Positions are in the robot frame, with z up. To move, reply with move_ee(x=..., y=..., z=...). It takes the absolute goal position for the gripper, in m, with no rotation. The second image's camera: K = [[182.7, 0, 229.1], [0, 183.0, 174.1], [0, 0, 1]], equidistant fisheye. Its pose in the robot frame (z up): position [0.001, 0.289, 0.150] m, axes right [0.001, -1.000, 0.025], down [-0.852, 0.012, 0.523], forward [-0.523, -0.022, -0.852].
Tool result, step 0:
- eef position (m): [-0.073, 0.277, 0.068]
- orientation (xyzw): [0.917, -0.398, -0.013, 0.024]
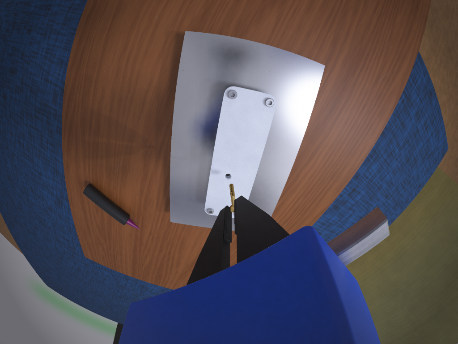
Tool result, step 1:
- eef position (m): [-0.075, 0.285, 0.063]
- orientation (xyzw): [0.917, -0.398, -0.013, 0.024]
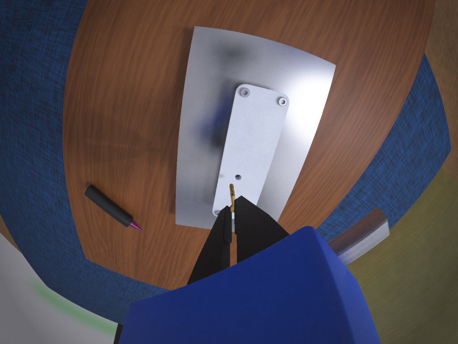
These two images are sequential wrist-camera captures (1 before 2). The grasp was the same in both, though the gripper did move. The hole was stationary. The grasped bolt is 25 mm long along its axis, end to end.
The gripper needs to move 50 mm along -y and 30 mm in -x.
move_ee(x=-0.105, y=0.235, z=0.063)

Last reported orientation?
[0.917, -0.398, -0.013, 0.024]
